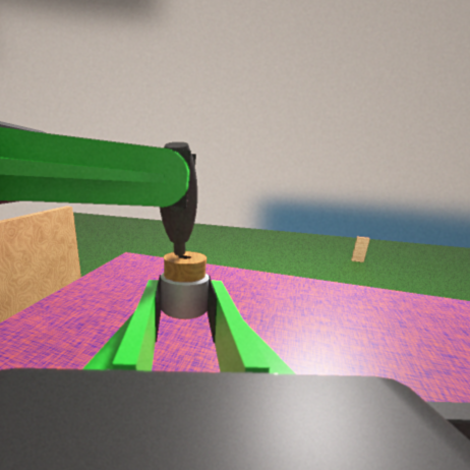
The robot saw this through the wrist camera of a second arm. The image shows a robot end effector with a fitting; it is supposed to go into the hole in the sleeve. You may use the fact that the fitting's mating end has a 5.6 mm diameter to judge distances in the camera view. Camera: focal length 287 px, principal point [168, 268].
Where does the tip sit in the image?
[179, 253]
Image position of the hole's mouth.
[184, 257]
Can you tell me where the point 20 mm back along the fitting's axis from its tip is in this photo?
[178, 213]
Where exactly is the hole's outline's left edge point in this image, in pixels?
[178, 257]
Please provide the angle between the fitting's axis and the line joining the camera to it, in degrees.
56.7
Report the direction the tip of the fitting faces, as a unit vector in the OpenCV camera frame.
[0.05, 0.80, 0.59]
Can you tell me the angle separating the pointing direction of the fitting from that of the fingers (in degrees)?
86.4
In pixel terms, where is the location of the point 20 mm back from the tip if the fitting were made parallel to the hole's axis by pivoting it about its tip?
[180, 209]
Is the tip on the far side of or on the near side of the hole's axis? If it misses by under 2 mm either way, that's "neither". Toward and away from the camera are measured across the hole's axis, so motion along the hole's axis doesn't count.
neither
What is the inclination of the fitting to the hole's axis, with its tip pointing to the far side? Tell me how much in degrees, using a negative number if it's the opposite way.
18.0
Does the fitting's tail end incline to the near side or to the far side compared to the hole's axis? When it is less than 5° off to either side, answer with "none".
Near side
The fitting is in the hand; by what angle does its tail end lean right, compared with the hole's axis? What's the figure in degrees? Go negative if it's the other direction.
-1.9
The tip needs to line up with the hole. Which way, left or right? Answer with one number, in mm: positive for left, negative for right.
-2.5
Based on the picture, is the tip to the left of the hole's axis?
Yes
